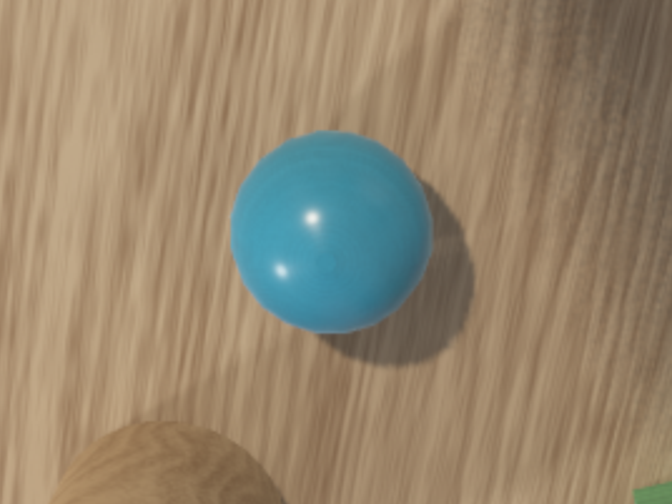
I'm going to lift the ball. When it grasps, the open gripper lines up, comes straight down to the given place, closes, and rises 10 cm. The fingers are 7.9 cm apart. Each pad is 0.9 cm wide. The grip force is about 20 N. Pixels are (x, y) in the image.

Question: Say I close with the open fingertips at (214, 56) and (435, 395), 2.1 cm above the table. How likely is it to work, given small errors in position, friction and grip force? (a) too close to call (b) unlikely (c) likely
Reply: c
